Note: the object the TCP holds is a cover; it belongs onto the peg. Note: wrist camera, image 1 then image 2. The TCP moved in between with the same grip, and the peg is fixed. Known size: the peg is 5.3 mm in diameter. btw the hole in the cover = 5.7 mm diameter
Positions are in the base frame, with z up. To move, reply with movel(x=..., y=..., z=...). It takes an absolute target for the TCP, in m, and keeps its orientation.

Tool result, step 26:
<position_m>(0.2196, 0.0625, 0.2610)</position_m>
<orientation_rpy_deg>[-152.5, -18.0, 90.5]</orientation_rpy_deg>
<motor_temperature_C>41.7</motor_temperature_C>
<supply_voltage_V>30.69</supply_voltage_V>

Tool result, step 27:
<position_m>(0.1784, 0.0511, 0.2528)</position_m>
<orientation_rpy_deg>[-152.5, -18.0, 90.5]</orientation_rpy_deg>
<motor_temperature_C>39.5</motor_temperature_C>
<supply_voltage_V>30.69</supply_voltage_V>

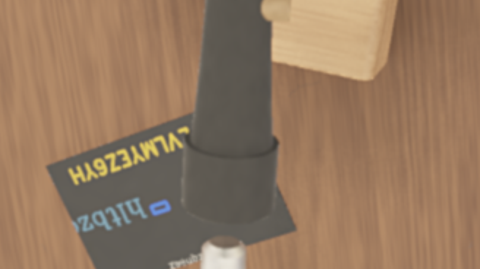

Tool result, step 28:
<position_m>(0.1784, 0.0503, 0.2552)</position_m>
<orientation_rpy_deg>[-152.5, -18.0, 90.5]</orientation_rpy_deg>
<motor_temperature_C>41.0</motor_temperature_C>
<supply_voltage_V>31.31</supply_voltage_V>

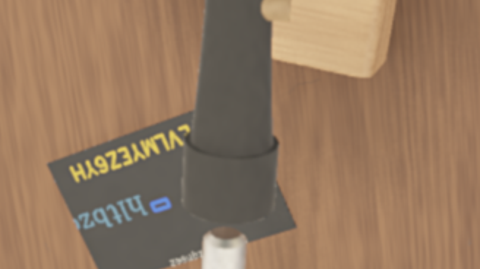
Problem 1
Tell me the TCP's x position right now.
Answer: 0.1784 m

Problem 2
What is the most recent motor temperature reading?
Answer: 41.0 C
